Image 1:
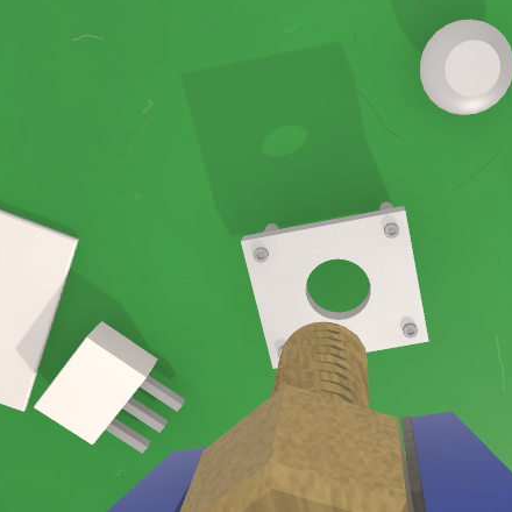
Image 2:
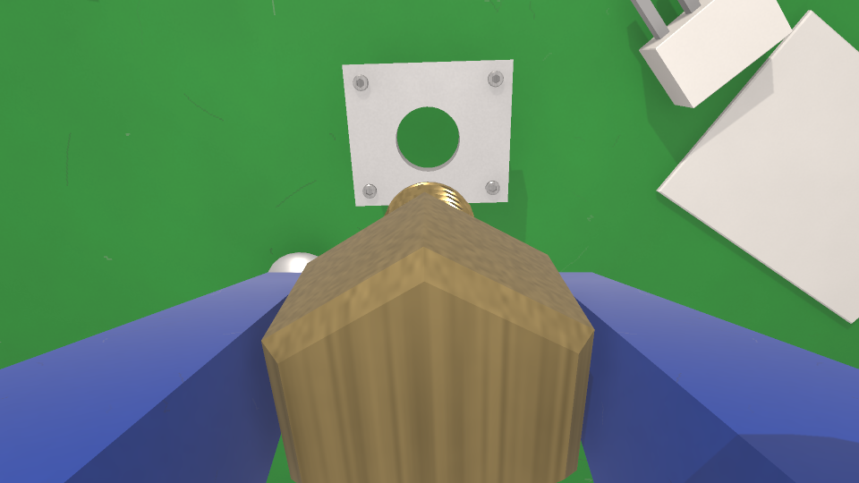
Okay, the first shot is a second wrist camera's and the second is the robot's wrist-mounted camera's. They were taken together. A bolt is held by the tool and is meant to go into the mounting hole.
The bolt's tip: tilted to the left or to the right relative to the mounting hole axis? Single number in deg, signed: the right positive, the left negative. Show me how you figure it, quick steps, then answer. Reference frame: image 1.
Tip at (323, 359)
30 mm back along its center line: (314, 449)
If it were straight, that would be at (315, 449)
The difference has a component of 1.0 px to the left
At about 5.75 px/mm, that's 1.0 / 5.75 = 0.2 mm
Its rear end leans asin(0.2 / 30) = 0° that way
Final answer: 0
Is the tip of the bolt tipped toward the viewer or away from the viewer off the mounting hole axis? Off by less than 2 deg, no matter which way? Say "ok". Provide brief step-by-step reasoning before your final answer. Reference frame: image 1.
Tip at (323, 359)
30 mm back along its center line: (314, 449)
If it were straight, that would be at (315, 449)
The difference has a component of 0.3 px away from the viewer
At about 4.97 px/mm, that's 0.3 / 4.97 = 0.1 mm
Its rear end leans asin(0.1 / 30) = 0° that way
Final answer: ok
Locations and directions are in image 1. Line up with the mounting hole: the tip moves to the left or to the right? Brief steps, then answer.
Tip at (323, 359), mounting hole at (338, 289)
Gap along the axis ≈ 58.9 mm
Pushed straight in, it lands at (332, 266)
Its miss has a component of 7.5 px to the left
Scale that way ≈ 3.05 px/mm
Offset = 7.5 / 3.05 = 2.5 mm
Final answer: right
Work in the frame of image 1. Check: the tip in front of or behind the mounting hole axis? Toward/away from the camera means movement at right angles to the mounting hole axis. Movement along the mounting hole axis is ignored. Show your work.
Tip at (323, 359), mounting hole at (338, 289)
Gap along the axis ≈ 58.9 mm
Pushed straight in, it lands at (332, 266)
Its miss has a component of 23.3 px toward the viewer
Scale that way ≈ 2.86 px/mm
Offset = 23.3 / 2.86 = 8.1 mm
Final answer: in front
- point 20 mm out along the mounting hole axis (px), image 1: (336, 316)
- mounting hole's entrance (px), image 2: (427, 140)
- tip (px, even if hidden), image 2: (428, 224)
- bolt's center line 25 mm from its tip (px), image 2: (429, 276)
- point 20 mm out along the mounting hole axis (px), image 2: (427, 151)
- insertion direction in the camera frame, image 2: [0.00, -0.38, 0.93]
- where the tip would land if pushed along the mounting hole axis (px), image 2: (429, 165)
